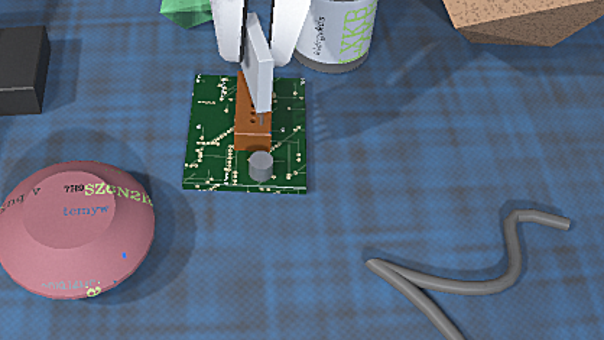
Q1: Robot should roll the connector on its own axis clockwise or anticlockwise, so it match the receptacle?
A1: clockwise

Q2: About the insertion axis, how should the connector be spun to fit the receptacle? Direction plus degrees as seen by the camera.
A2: CW 15°

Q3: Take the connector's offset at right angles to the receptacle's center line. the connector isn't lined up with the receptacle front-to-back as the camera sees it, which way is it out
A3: forward, toward the camera

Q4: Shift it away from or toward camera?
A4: Away

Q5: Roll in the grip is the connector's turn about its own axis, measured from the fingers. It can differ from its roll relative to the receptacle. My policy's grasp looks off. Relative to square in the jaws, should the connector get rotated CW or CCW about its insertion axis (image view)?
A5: CW
